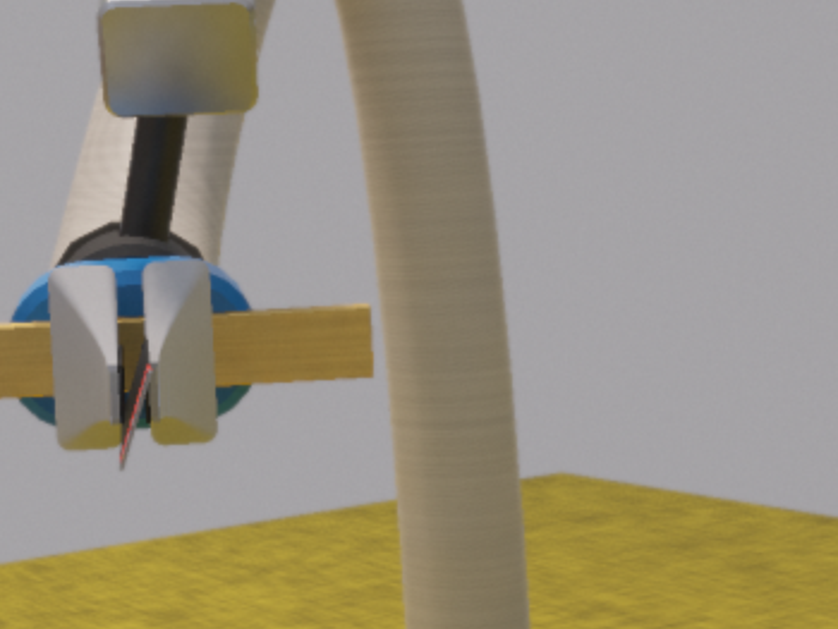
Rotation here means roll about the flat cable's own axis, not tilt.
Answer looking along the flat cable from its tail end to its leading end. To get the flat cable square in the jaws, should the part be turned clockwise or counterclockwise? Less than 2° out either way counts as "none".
Clockwise
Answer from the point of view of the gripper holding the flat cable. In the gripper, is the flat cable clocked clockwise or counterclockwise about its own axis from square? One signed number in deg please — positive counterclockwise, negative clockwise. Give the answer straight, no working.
19
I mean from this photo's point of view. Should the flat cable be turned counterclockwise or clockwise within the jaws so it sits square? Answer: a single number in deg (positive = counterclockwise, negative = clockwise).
19
